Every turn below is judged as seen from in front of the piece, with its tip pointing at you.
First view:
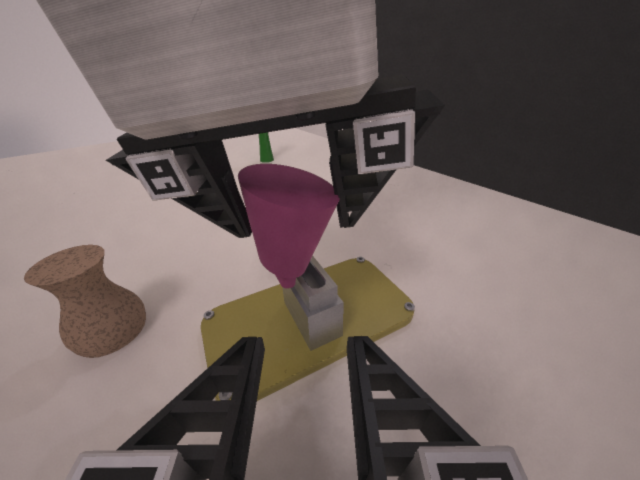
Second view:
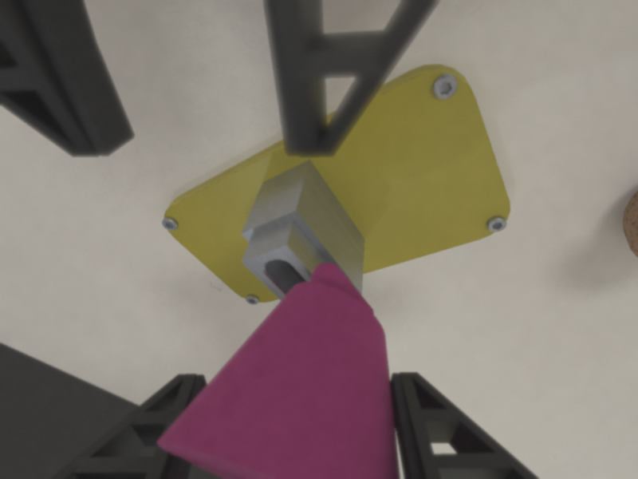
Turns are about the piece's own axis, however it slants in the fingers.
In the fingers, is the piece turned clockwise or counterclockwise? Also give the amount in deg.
Clockwise, 34 degrees
